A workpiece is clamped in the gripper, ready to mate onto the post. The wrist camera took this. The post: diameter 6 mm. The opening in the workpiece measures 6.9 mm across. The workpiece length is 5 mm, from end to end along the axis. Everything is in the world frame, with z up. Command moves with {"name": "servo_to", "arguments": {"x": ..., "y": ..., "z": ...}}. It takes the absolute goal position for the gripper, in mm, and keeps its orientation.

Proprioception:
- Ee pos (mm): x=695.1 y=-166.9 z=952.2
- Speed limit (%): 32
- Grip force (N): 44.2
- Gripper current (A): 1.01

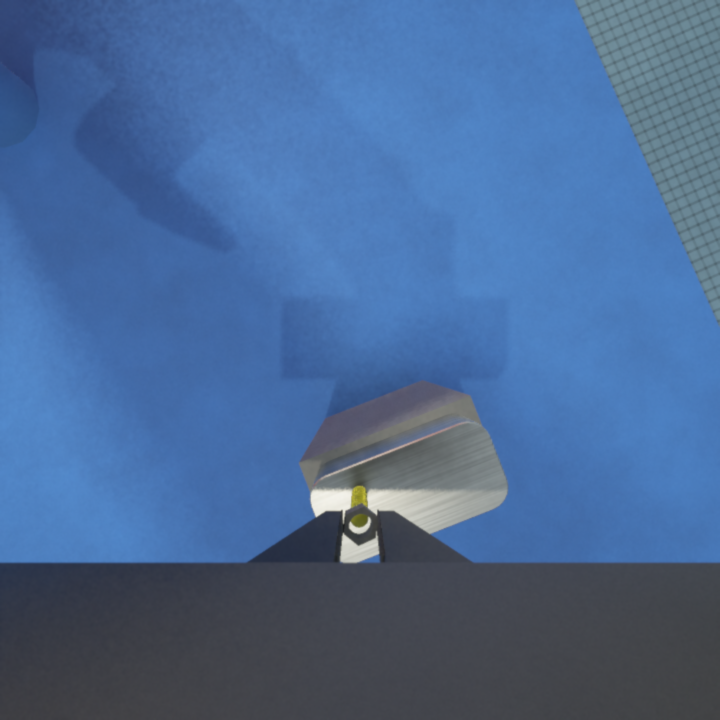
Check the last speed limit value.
32%
